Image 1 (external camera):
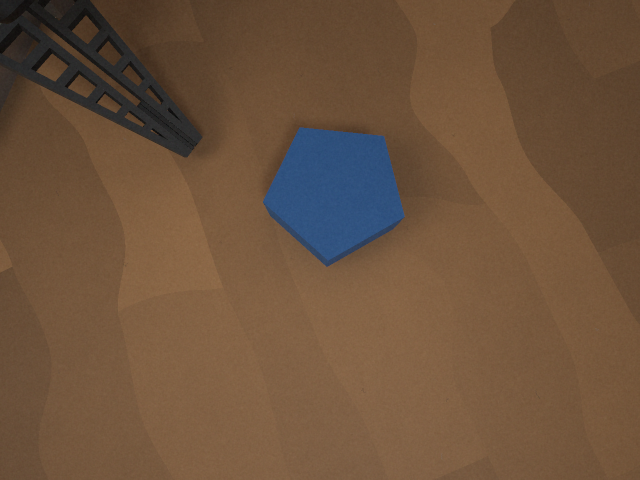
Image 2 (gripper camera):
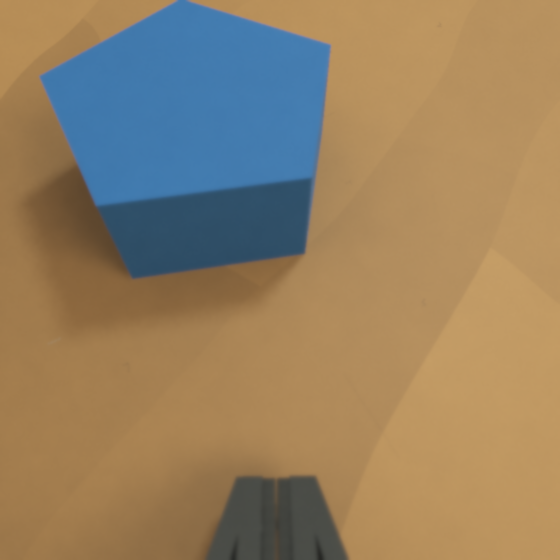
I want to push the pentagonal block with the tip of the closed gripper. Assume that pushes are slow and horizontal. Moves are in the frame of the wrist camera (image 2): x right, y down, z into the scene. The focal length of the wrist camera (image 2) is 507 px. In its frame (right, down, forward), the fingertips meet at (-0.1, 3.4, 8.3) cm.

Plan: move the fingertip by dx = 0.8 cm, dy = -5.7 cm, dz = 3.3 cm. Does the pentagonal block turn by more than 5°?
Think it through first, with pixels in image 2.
The push goes from (276, 490) to (314, 180).
In image 2, it goes mostly up.
The center of mass is at (201, 138). Projected to the push's height, it's at (204, 155).
The push's line passes right of the center of mass.
Pushing up, right of the center of mass, turns it counterclockwise.
Answer: Yes.

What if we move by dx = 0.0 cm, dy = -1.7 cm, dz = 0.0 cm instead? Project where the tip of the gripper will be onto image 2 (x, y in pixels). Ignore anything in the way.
(276, 389)

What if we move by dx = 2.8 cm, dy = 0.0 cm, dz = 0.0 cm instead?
(448, 490)
